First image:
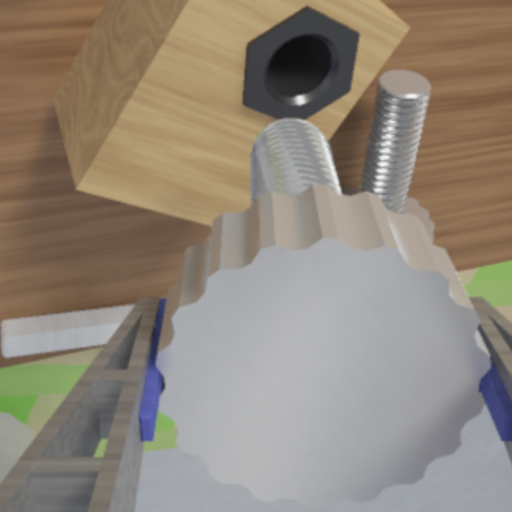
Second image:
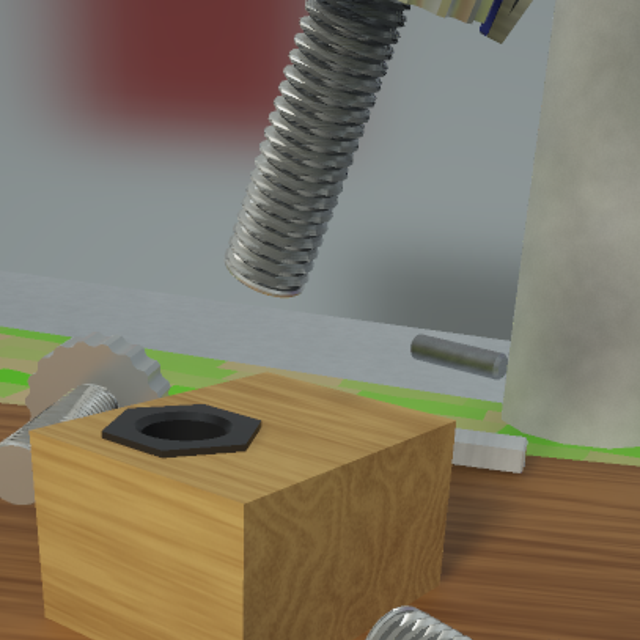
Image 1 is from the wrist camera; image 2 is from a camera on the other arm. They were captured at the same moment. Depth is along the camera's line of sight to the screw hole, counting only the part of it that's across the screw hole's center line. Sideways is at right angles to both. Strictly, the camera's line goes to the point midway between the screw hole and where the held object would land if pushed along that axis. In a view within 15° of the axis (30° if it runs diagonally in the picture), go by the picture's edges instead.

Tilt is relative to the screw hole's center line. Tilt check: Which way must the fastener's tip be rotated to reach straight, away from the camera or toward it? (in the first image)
The tip must be rotated 23° toward the camera.

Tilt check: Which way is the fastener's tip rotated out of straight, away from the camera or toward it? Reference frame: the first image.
The tip is rotated 23° away from the camera.

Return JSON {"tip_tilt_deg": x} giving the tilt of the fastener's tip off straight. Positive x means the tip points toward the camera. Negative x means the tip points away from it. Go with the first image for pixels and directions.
{"tip_tilt_deg": -23}

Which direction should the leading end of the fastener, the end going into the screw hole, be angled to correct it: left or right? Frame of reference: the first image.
left

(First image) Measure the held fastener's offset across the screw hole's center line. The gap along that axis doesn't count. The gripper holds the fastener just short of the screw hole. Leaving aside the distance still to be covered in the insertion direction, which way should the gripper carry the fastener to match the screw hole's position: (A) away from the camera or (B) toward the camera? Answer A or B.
A

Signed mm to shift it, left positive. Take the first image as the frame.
-15.7 mm
